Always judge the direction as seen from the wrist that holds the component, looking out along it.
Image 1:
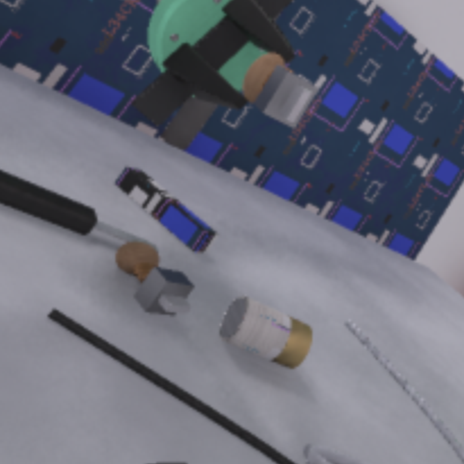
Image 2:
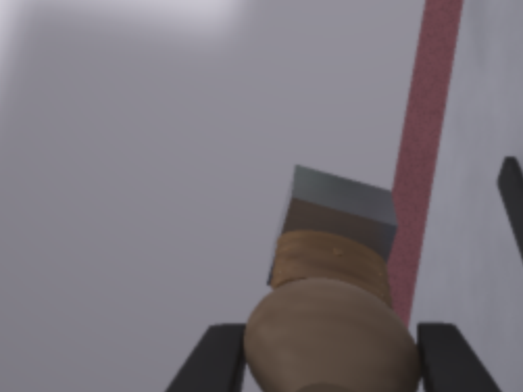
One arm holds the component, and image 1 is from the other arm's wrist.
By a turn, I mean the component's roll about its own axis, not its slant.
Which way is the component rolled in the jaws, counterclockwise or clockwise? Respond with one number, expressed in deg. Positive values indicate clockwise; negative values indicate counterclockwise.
16

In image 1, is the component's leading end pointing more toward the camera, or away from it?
Toward

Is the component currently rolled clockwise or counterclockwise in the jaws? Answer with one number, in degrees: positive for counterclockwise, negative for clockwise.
-16
